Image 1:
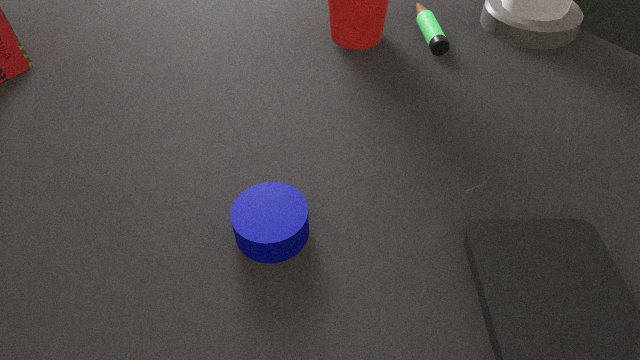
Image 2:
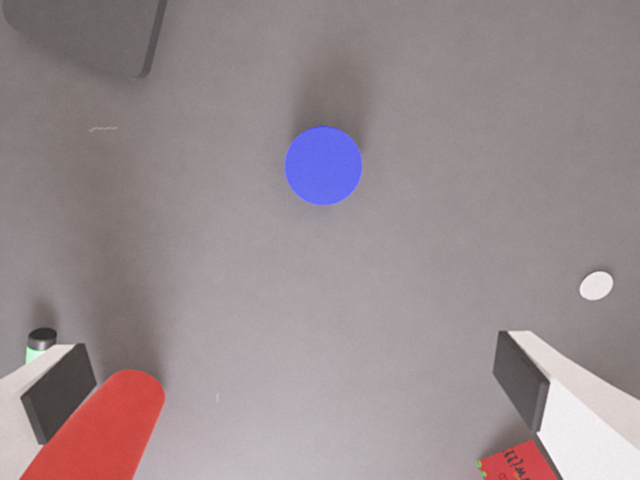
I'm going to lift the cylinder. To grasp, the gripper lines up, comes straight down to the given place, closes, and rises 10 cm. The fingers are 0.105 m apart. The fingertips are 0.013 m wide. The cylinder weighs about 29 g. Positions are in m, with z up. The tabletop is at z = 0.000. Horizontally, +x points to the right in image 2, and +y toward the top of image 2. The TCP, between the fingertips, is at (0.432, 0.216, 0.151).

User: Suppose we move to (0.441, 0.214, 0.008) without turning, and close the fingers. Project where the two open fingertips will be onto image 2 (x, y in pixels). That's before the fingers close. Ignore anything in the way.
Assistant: (243, 221) and (406, 215)

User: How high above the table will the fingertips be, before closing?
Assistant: 0.008 m

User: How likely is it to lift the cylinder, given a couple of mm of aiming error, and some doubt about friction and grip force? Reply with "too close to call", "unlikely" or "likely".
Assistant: unlikely

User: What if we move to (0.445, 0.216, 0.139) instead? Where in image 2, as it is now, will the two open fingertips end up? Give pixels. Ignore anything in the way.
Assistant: (160, 337) and (521, 326)

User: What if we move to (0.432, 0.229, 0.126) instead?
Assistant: (131, 279) and (464, 268)

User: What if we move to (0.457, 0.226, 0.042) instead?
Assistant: (258, 217) and (452, 210)

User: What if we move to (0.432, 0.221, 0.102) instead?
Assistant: (166, 271) and (438, 262)
